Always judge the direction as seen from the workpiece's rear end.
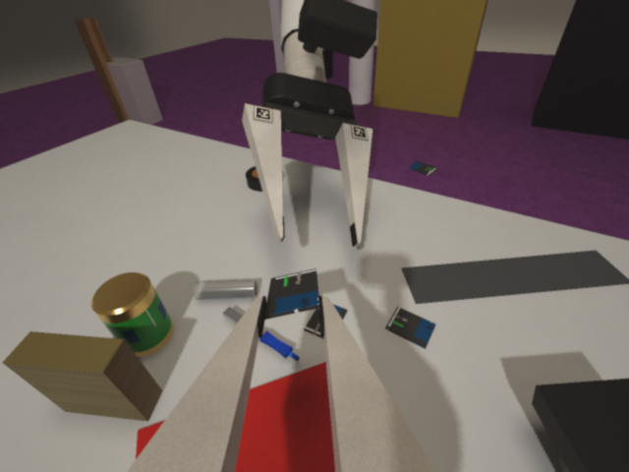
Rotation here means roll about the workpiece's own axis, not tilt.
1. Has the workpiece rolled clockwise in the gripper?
No

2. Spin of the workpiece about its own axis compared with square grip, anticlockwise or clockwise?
Anticlockwise
